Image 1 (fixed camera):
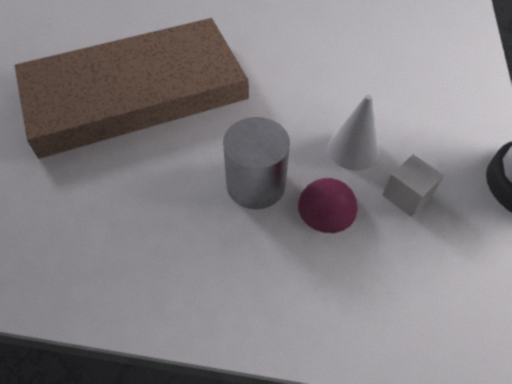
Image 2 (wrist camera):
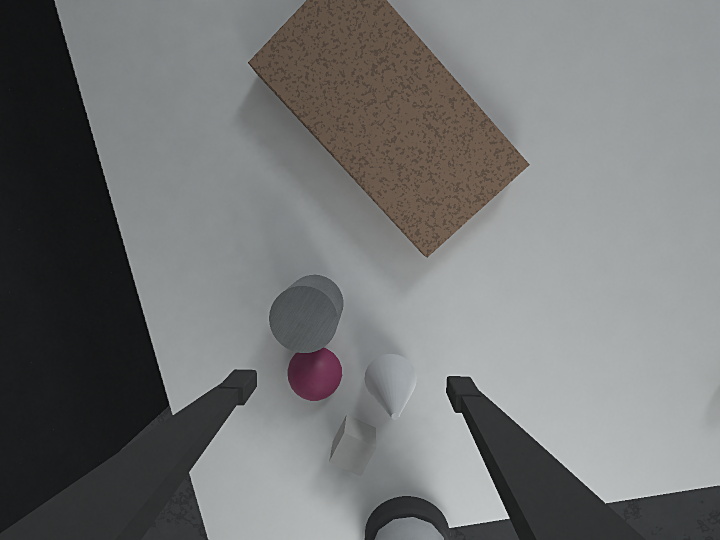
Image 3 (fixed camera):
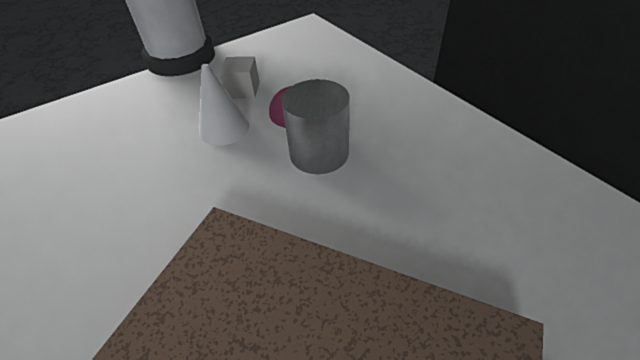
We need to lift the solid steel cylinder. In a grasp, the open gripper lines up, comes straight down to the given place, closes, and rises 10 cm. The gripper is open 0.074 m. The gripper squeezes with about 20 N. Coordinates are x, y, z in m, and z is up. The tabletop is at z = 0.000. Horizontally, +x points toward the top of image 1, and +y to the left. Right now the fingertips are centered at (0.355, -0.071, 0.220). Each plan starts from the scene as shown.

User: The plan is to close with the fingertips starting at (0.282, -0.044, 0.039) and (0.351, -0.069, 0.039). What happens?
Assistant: It slips out as the fingers close.

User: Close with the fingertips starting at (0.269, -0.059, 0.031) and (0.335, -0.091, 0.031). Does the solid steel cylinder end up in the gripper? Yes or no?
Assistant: Yes

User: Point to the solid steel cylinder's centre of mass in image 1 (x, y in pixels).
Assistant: (256, 164)
